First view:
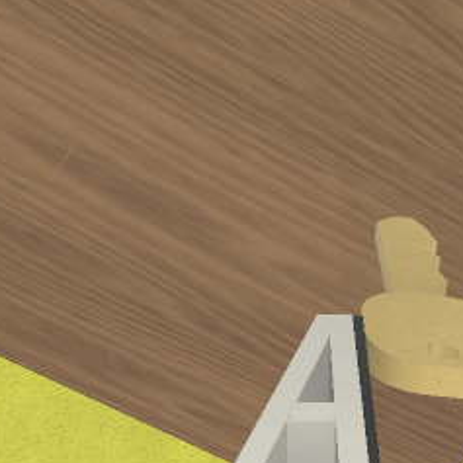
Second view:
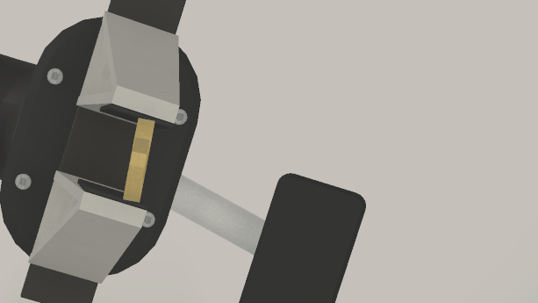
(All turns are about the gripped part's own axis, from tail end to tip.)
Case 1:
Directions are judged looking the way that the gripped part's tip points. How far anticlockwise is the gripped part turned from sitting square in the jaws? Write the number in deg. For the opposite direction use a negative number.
-6.5

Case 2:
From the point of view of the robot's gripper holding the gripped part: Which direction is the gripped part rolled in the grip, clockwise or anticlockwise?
clockwise

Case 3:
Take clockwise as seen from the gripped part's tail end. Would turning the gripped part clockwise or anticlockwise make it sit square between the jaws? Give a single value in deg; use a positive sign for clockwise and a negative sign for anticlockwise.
-6.5
